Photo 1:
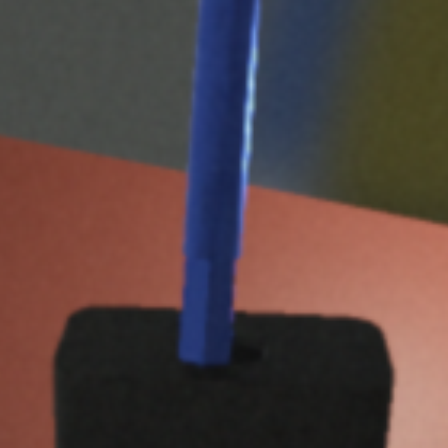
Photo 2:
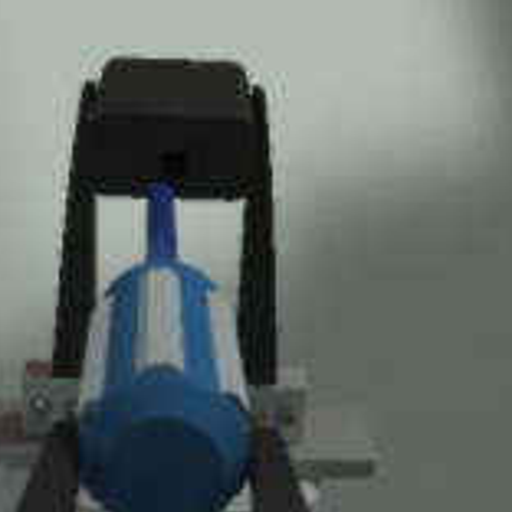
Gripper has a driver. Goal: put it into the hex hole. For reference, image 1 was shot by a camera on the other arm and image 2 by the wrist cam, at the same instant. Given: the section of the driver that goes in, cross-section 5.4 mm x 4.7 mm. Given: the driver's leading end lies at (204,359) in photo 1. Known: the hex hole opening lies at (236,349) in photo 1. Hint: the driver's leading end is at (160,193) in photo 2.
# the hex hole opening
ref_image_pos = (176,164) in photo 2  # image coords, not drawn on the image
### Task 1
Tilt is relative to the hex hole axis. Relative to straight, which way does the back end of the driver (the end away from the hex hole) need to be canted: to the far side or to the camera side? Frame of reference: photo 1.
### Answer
Camera side
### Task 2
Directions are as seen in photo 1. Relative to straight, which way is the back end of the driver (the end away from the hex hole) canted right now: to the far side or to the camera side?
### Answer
Far side
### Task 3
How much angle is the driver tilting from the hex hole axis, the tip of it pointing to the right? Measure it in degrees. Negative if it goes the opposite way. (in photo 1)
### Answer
-1
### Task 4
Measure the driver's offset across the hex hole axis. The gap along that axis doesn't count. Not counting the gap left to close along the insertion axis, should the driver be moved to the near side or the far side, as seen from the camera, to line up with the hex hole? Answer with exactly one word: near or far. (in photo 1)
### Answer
far
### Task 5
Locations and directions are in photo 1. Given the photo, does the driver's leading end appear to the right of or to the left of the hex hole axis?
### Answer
left
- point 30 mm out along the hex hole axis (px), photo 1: (250,46)
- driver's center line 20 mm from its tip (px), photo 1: (218,147)
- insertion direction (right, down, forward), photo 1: [-0.05, 0.94, 0.33]
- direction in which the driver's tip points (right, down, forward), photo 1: [-0.07, 0.98, 0.18]
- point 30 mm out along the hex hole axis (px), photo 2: (174,225)
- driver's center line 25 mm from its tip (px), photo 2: (161,225)
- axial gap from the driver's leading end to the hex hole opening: 1.3 mm
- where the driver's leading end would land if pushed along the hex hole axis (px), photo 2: (160,190)
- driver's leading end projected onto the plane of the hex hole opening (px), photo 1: (204,372)
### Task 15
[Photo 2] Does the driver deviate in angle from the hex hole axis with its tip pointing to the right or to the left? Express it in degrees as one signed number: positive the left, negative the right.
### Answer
1
